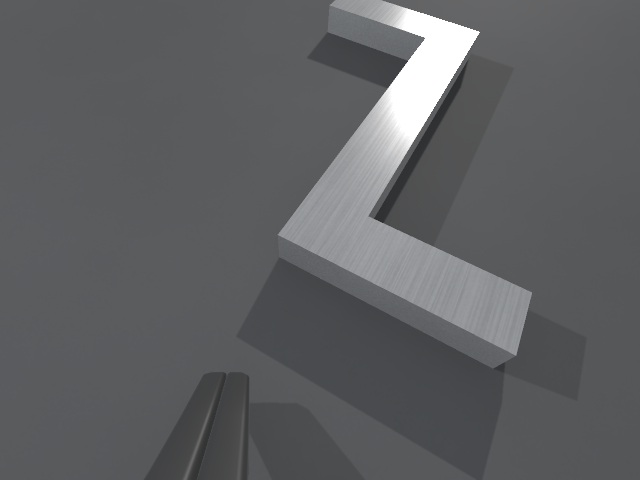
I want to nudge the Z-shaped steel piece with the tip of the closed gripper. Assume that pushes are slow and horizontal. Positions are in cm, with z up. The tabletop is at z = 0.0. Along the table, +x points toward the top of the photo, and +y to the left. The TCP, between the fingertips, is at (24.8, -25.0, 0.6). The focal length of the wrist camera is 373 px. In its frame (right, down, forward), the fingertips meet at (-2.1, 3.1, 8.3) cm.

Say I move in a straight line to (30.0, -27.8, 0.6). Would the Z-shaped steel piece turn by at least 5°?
No.

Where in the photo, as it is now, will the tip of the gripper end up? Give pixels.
(346, 199)

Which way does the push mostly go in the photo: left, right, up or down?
up

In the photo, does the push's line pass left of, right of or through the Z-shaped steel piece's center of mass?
Through it

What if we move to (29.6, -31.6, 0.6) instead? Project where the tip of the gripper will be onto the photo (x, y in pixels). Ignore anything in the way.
(471, 215)

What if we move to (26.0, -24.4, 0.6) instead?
(211, 324)
